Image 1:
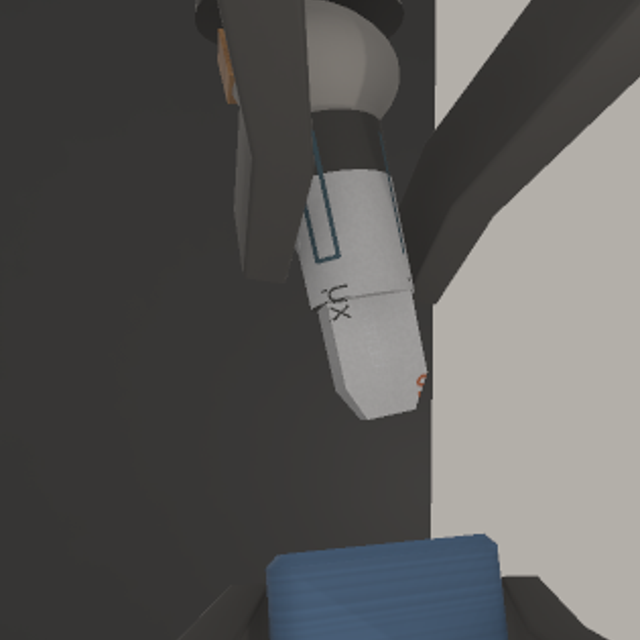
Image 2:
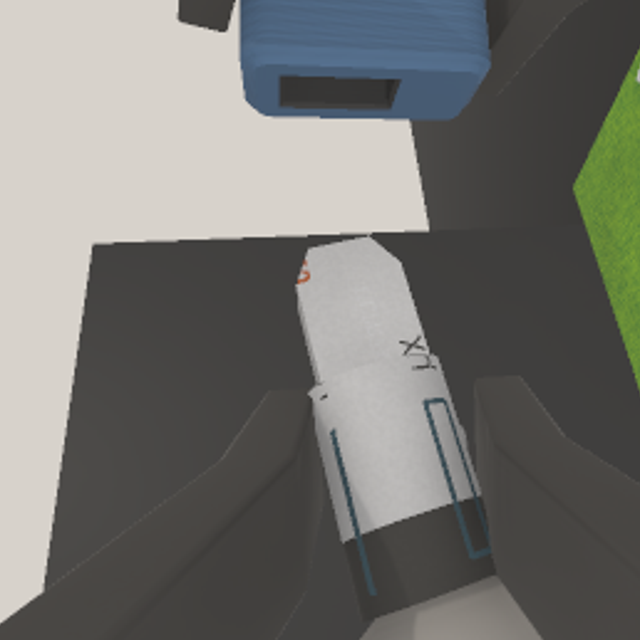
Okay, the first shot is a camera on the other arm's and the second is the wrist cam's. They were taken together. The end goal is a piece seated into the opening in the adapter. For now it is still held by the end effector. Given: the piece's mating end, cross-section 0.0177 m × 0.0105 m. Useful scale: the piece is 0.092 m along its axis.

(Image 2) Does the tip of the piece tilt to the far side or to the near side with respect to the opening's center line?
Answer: far side
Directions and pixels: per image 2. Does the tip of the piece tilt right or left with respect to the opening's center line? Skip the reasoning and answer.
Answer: left
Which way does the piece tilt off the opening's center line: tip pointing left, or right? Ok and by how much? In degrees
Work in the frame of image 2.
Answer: left, 12°
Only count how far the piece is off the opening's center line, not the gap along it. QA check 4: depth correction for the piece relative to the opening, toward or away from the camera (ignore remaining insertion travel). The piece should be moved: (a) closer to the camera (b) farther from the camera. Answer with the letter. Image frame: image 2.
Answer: a
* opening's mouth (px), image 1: (403, 542)
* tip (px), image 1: (387, 414)
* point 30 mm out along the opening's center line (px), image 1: (389, 396)
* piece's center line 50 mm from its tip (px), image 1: (336, 171)
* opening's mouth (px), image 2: (338, 94)
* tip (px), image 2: (338, 250)
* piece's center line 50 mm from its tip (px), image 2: (419, 541)
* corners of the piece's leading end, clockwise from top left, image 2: (308, 248), (368, 236), (366, 251), (308, 264)
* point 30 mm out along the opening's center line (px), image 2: (345, 258)
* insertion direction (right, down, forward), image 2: [-0.08, -0.97, 0.21]
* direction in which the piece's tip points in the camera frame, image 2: [-0.31, -0.87, 0.39]
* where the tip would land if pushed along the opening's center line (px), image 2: (332, 106)
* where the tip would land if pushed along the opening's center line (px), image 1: (399, 542)
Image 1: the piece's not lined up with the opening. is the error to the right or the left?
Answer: to the left
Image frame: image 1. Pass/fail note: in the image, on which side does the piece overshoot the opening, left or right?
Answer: Left
